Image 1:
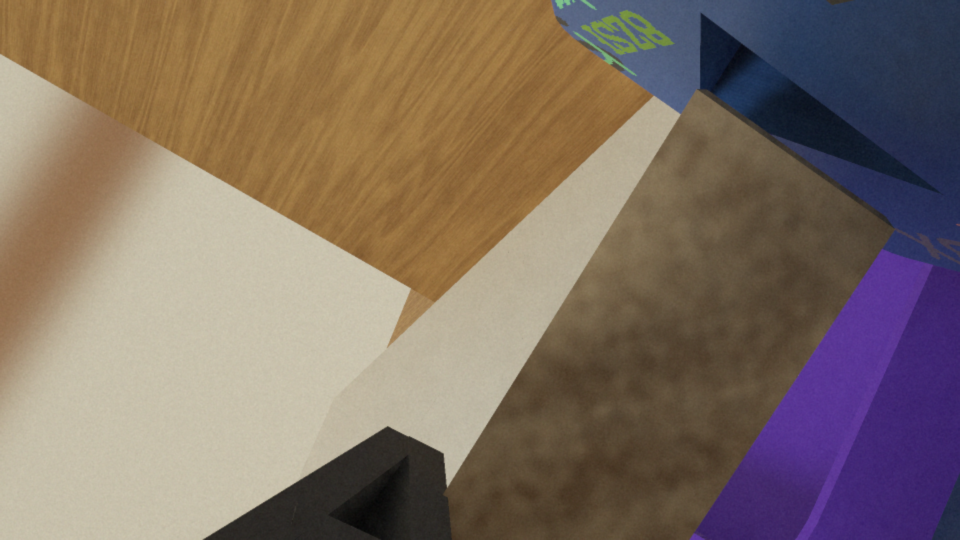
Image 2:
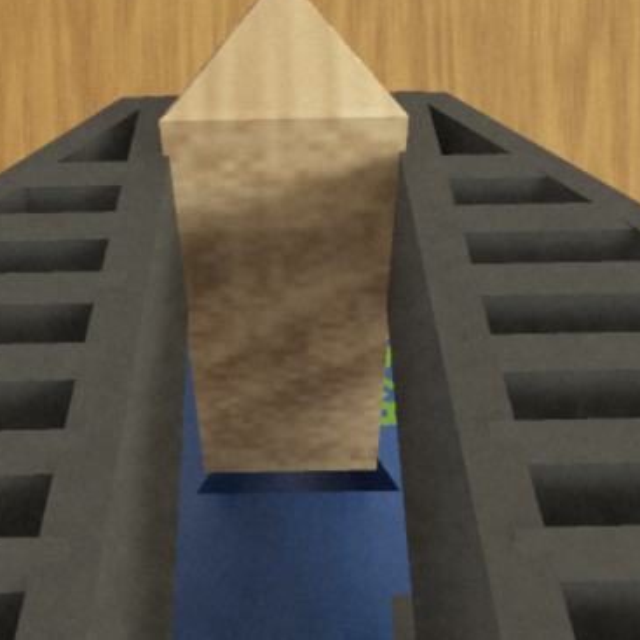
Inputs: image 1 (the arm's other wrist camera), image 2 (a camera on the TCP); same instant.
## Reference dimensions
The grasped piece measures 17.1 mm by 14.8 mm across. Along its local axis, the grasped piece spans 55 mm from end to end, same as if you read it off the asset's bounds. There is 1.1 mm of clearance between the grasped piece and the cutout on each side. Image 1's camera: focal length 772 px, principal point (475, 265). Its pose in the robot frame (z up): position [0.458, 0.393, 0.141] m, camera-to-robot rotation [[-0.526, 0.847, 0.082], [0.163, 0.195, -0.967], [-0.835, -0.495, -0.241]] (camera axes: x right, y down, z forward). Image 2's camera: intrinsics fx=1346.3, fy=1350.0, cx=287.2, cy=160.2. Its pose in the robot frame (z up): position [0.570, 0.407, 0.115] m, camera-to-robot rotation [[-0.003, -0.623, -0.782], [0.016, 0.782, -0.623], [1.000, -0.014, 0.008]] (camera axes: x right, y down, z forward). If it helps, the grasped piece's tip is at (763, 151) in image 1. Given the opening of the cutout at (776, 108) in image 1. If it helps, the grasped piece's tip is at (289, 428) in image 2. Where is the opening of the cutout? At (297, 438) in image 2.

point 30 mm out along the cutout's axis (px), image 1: (546, 464)
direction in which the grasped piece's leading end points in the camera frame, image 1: [0.52, -0.85, -0.08]
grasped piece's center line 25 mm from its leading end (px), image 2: (287, 294)
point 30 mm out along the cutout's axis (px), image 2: (298, 278)
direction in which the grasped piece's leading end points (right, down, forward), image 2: [0.01, 0.62, 0.78]
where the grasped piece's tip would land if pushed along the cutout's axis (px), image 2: (289, 441)
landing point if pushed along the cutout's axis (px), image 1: (787, 114)
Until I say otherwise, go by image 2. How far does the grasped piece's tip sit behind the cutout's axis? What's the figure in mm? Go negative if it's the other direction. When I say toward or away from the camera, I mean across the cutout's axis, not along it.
0
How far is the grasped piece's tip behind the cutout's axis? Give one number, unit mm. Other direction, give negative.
0
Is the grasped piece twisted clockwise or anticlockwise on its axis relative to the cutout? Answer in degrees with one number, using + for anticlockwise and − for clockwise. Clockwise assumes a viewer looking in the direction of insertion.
0
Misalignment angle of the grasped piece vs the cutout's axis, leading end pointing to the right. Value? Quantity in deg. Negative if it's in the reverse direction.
0
